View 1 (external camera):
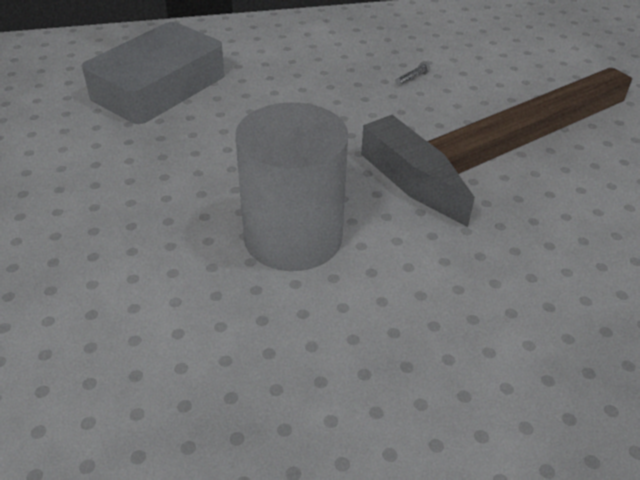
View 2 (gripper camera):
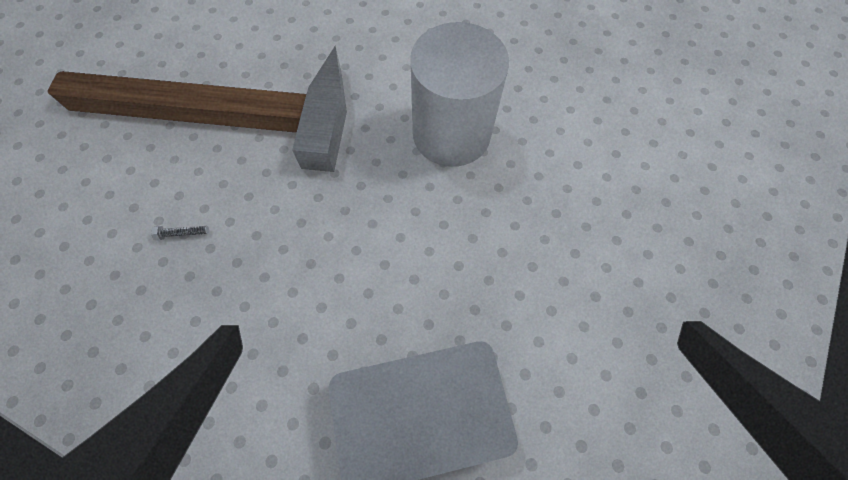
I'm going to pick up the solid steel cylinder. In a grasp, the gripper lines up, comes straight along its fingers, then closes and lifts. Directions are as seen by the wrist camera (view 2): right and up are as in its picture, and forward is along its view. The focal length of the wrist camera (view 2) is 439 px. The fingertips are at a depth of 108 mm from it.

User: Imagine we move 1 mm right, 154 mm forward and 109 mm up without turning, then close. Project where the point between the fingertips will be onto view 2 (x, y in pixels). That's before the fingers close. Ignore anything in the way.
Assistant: (441, 96)

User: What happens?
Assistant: It's held firmly, and lifts cleanly.
